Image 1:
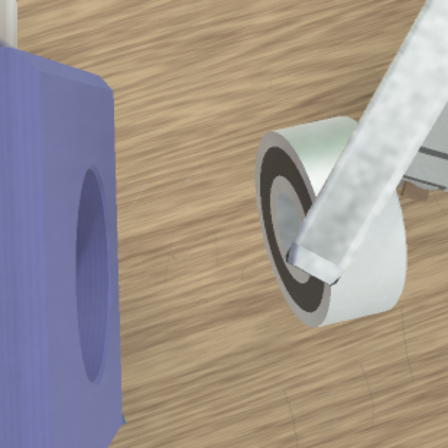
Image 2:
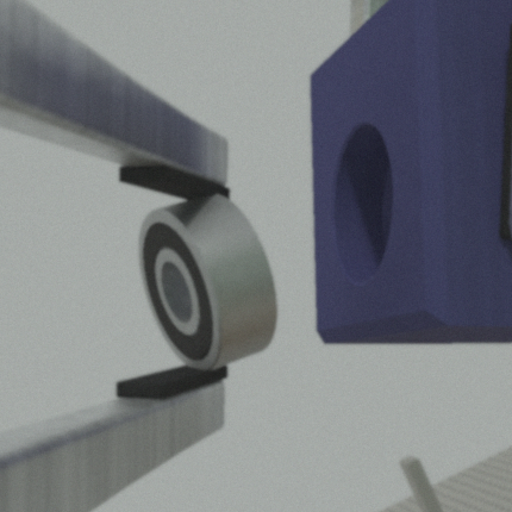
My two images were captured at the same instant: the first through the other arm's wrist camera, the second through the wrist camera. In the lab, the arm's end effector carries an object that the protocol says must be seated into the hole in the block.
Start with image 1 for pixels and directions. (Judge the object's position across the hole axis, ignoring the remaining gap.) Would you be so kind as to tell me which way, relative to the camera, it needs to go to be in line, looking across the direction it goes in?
Toward the camera

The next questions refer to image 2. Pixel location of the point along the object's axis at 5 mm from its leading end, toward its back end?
[197, 285]

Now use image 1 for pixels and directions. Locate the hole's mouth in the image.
[95, 275]

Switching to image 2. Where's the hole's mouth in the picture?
[359, 204]

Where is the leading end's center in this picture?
[231, 274]

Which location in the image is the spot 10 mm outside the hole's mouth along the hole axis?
[291, 201]

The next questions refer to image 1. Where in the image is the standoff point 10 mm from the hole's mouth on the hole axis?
[192, 274]

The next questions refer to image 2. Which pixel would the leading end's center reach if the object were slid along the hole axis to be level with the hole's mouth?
[371, 276]

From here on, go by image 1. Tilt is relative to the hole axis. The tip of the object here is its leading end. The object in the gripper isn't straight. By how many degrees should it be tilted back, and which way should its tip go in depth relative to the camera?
18°, tip away from the camera

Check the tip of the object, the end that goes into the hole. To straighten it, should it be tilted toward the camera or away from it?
Away from it

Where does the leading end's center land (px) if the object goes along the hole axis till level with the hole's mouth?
[109, 232]

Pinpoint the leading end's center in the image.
[290, 229]

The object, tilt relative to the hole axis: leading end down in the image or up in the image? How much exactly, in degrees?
down, 12°

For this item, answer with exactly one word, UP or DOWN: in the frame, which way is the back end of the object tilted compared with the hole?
UP

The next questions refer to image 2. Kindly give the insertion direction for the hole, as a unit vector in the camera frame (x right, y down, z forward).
[0.97, 0.01, 0.25]

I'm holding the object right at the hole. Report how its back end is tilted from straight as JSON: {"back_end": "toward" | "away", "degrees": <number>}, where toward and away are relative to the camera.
{"back_end": "toward", "degrees": 14}

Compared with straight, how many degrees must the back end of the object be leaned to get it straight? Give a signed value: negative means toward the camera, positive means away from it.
+14°

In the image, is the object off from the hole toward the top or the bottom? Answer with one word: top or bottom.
bottom

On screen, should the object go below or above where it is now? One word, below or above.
above
